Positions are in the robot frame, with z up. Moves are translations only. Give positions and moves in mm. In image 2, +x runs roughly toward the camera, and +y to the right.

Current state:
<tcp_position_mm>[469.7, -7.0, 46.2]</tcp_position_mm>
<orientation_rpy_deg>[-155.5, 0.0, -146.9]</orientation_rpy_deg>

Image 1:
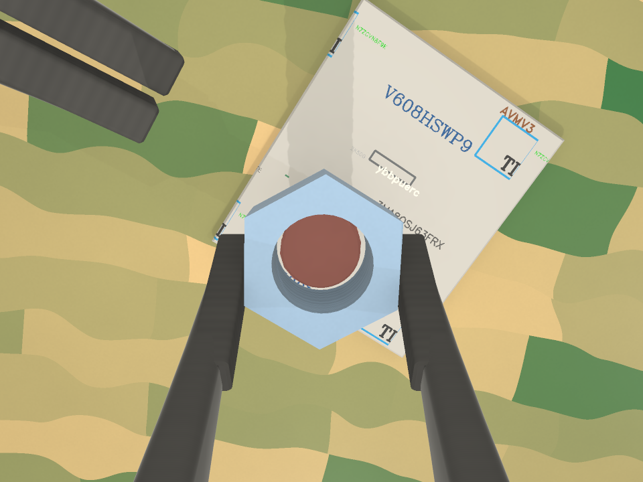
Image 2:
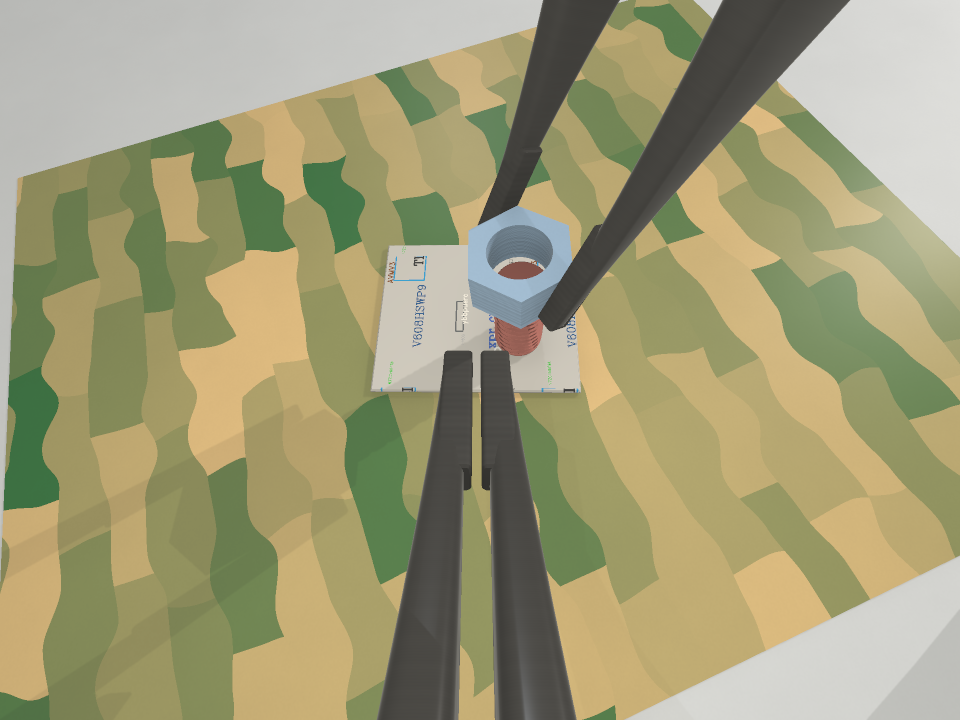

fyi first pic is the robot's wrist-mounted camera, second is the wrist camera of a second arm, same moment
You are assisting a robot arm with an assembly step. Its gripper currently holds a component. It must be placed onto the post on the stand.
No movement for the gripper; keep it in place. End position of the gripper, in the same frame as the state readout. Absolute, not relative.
[469.7, -7.0, 46.2]
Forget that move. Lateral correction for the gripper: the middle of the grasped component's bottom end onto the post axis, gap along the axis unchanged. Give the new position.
[469.1, -5.9, 46.2]
